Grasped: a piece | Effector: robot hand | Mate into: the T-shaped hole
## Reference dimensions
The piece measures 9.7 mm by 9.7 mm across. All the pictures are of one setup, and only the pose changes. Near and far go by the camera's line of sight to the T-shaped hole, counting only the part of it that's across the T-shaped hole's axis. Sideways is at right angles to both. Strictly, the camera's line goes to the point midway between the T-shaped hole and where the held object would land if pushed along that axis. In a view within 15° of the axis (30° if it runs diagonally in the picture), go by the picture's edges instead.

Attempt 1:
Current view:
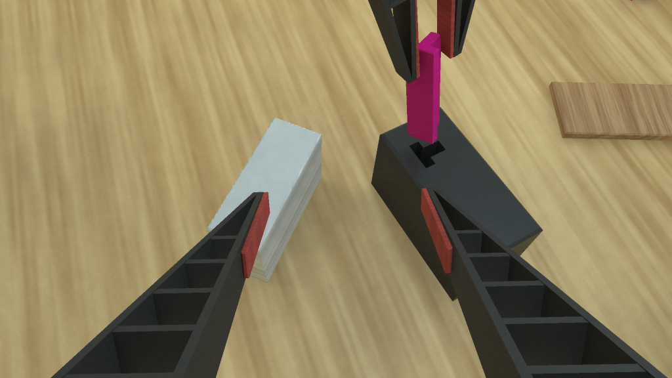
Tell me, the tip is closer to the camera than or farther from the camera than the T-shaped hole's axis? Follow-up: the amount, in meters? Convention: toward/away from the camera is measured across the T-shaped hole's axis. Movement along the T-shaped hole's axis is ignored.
0.0026 m farther

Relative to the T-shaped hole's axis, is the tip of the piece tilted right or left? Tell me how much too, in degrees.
13 degrees right

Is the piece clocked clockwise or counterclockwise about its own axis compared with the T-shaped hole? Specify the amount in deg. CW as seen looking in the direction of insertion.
23 degrees counterclockwise

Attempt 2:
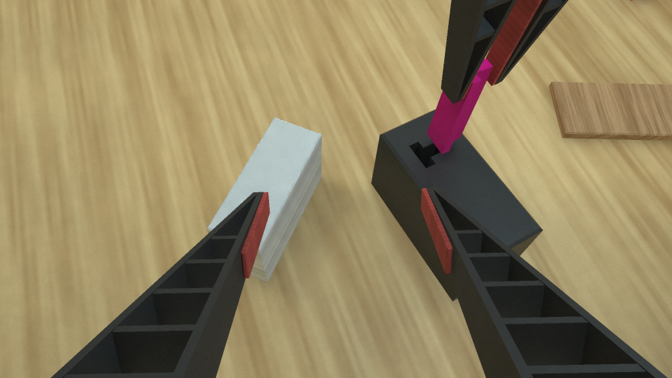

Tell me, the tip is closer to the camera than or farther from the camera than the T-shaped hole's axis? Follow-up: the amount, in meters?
0.0047 m farther

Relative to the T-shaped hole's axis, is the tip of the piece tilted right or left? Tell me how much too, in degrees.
2 degrees left

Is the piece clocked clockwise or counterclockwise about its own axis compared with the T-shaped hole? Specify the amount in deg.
3 degrees clockwise

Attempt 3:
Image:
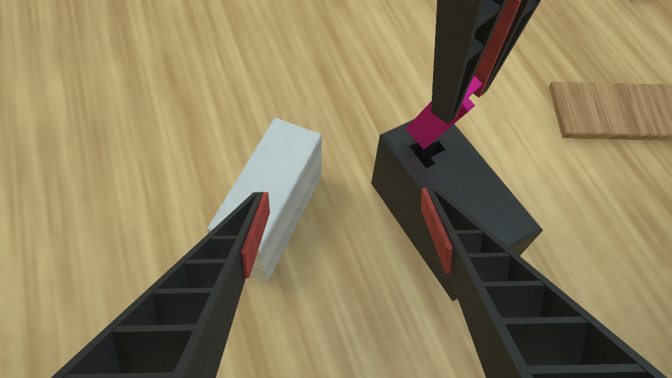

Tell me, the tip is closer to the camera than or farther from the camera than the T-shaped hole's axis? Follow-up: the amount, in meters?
0.0042 m farther

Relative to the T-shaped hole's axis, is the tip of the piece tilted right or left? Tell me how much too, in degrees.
14 degrees left

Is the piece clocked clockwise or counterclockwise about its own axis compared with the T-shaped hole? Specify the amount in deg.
14 degrees counterclockwise

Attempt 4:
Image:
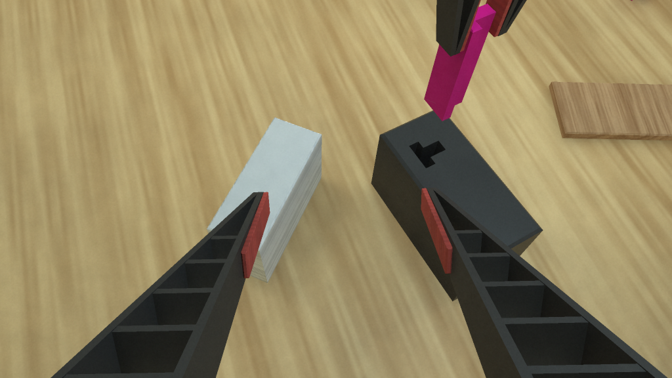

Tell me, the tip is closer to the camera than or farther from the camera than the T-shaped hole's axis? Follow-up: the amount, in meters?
0.0000 m

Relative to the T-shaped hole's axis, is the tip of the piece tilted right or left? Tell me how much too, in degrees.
0 degrees

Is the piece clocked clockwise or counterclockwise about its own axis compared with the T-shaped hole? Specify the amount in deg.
0 degrees

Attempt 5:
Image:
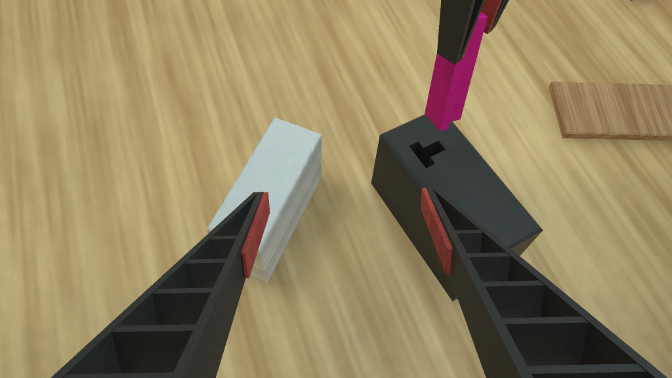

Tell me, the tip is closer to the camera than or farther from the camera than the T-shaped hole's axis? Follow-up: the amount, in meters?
0.0016 m farther

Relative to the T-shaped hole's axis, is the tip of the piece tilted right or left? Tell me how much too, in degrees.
5 degrees right

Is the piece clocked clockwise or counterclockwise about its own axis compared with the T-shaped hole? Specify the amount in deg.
7 degrees clockwise
